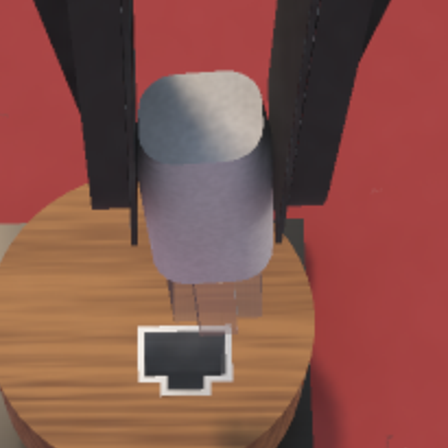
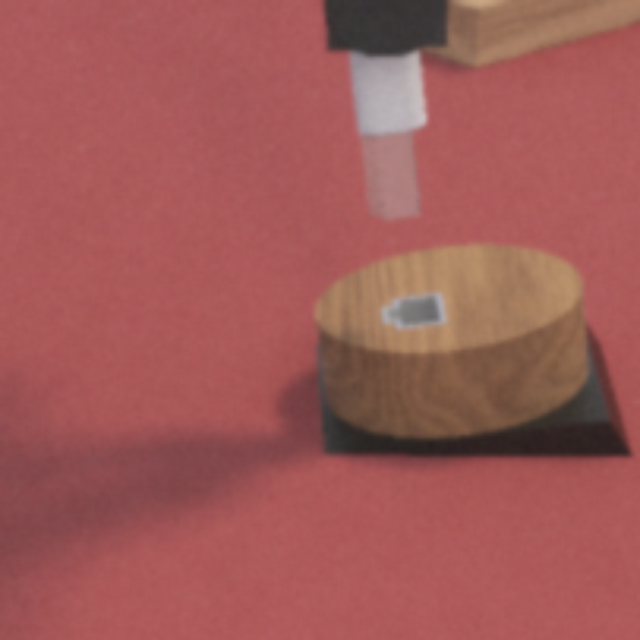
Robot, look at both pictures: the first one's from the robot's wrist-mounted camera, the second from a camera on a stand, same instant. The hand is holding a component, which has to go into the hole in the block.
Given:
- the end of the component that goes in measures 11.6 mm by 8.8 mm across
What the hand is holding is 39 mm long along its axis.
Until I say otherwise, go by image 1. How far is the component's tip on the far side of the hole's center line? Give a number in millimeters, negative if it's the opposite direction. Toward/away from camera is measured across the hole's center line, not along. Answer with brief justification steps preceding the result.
Image 1: tip at (217, 297), hole at (184, 353)
Image 2: tip at (400, 210), hole at (419, 311)
Let g be the gap along the axis, d the offset away from image 1's camera, and s the offset to the right in image 1
s ≈ 4.1 mm
In image 1 it looks 7.5 mm out along the axis: 0.41 g + 0.91 d - 0.02 s = 7.5
In image 2 it looks 17.8 mm out along the axis: 0.92 g - 0.02 d - 0.38 s = 17.8
Solving: g = 21.0 mm, d = -1.1 mm
Answer: -1.1

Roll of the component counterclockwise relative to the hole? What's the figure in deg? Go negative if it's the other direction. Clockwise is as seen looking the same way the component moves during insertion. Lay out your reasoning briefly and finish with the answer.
Across its tip, its midline runs from (174, 299) to (261, 294)
Matched to the hole, that would run from (174, 299) to (261, 294)
So it's rolled about 0°
Answer: 0

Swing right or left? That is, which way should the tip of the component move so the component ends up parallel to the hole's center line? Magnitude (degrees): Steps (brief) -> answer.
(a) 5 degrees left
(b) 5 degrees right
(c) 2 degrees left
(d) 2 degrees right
Tip at (217, 297)
30 mm back along its center line: (205, 170)
If it were straight, that would be at (229, 168)
The difference has a component of 24.3 px left
At about 9.22 px/mm, that's 24.3 / 9.22 = 2.6 mm
Its tail end leans asin(2.6 / 30) = 5° that way, so its tip points right
Answer: a
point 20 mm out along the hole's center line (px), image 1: (187, 290)
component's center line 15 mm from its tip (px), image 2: (391, 125)
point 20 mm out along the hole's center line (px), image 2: (408, 206)
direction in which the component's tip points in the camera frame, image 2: [0.14, 0.86, 0.50]
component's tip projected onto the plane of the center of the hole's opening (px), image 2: (412, 320)
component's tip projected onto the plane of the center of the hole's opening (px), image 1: (211, 362)
